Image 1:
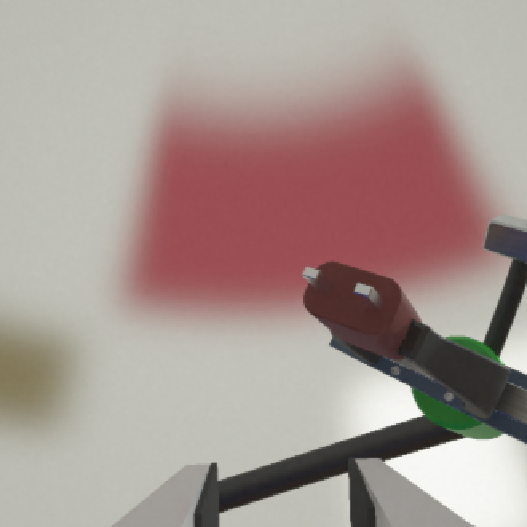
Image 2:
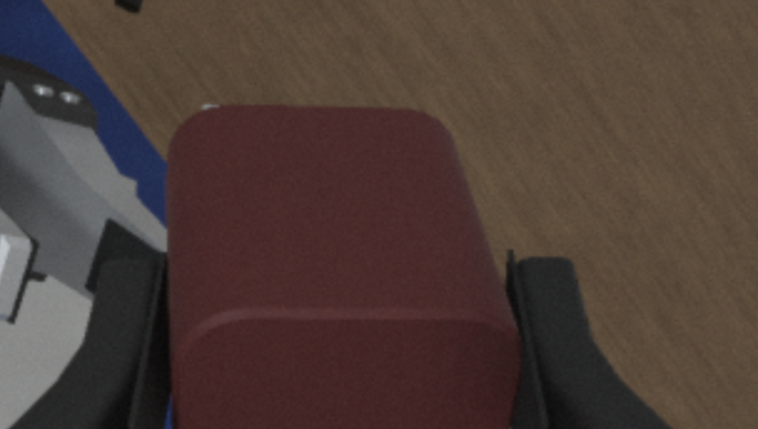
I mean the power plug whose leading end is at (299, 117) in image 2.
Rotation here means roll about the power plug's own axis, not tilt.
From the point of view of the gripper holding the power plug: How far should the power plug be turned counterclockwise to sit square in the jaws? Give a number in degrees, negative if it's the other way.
5
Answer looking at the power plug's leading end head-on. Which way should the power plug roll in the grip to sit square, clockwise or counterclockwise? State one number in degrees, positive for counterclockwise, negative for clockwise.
-5
